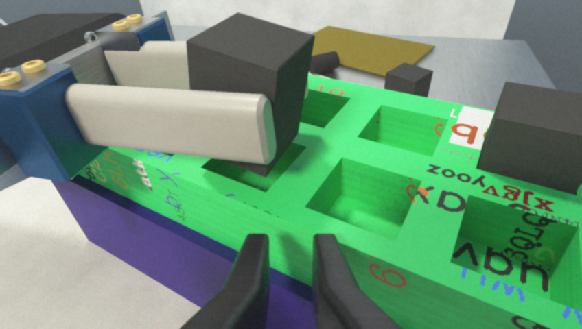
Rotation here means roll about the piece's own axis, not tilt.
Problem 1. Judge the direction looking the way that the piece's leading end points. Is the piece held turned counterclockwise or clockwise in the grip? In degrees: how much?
7° clockwise
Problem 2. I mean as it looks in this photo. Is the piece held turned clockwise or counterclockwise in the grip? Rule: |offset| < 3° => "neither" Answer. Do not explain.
clockwise
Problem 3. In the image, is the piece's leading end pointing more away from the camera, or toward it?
away
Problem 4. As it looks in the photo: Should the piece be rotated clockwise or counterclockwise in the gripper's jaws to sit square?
counterclockwise
